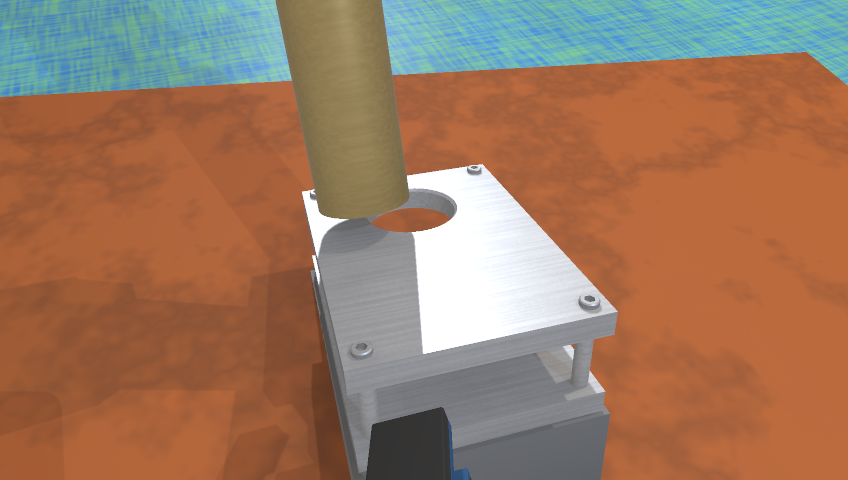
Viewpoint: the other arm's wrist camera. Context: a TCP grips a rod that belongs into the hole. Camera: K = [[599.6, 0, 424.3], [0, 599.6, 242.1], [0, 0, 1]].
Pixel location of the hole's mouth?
x=410, y=208
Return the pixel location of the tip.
x=364, y=201
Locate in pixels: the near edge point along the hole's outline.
x=413, y=230
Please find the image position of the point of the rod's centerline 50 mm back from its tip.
x=337, y=46
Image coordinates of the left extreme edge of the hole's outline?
x=366, y=212
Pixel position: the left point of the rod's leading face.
x=318, y=208
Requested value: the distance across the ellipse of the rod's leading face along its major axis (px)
92 px
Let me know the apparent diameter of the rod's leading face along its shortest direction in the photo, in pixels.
28 px
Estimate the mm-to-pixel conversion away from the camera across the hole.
1.3
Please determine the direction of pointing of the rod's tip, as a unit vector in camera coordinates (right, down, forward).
[0.12, 0.91, 0.39]
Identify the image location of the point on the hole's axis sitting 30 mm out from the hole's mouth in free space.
x=405, y=129
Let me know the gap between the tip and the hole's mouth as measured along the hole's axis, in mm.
9.4 mm
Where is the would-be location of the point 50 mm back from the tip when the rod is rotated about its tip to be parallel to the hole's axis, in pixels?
x=348, y=49
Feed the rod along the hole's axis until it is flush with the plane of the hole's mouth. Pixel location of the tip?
x=366, y=226
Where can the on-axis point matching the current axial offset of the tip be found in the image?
x=408, y=185
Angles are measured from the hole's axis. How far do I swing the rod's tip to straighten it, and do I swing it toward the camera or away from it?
8°, away from the camera
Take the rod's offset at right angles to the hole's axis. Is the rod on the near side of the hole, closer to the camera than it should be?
Yes
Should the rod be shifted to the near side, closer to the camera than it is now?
No
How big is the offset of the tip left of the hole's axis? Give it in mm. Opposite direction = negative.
15.7
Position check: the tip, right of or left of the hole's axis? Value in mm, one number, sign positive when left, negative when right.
15.7
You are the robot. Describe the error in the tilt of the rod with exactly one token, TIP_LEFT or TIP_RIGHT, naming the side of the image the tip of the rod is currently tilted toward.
TIP_RIGHT
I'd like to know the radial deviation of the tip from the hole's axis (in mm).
18.9 mm
